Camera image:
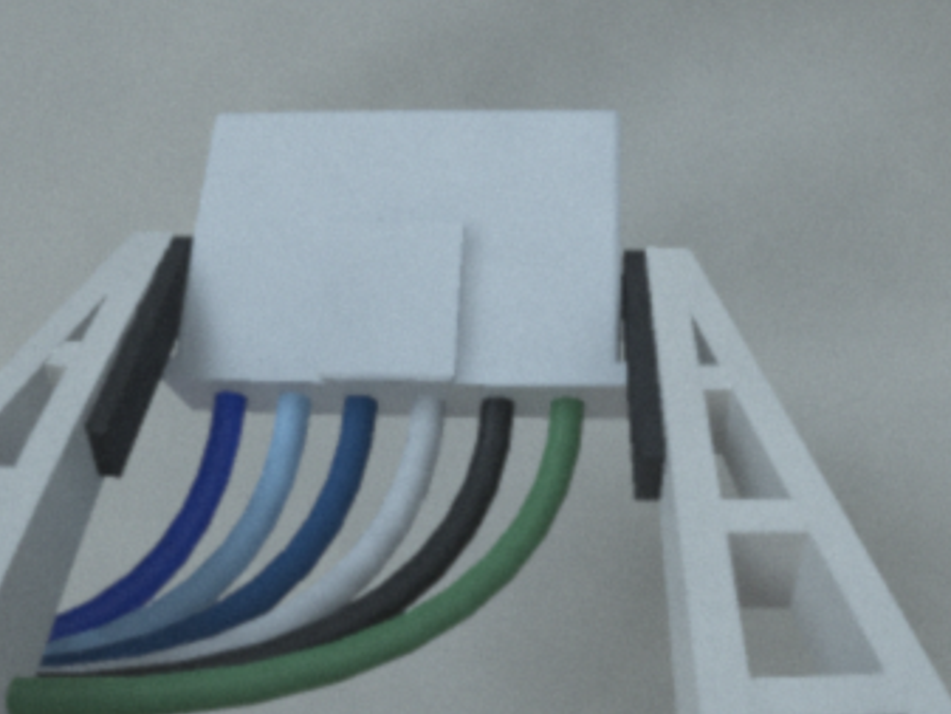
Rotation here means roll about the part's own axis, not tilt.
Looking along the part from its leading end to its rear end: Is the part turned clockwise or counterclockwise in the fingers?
clockwise

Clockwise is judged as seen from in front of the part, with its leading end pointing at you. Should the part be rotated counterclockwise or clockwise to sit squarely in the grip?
counterclockwise

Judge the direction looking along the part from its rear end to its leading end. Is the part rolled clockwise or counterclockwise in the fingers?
counterclockwise

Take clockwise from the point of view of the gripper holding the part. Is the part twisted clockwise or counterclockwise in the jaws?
counterclockwise

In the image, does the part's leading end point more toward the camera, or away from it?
away
